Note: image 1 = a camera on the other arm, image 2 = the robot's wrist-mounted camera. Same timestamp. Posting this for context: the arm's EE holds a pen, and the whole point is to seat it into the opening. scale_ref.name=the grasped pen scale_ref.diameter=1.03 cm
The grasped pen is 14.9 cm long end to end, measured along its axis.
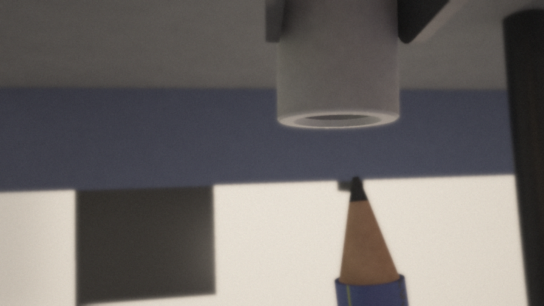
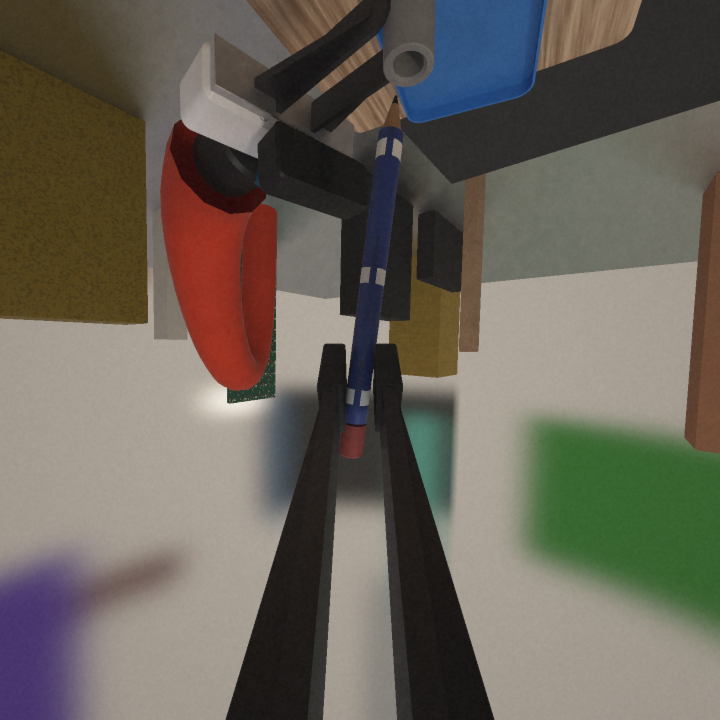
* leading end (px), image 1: [355, 176]
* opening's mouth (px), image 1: [336, 121]
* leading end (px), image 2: [396, 96]
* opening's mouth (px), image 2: [408, 67]
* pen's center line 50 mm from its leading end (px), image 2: [379, 222]
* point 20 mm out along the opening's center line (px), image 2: [407, 120]
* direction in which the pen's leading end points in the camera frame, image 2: [0.13, -0.99, -0.06]
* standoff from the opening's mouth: 9 mm
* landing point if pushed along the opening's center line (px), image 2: [396, 71]
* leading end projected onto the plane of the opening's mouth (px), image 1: [354, 117]
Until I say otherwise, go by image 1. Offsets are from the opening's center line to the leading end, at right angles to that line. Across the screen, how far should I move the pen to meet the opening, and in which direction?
3 mm to the left
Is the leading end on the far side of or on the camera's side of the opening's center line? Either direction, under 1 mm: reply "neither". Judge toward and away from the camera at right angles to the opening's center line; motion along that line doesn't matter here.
camera's side
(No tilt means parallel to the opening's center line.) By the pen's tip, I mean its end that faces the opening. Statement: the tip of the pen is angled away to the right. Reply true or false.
false
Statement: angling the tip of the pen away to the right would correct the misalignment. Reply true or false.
true
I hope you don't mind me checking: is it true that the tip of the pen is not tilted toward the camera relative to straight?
Yes
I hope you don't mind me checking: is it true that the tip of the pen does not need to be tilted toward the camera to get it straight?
No
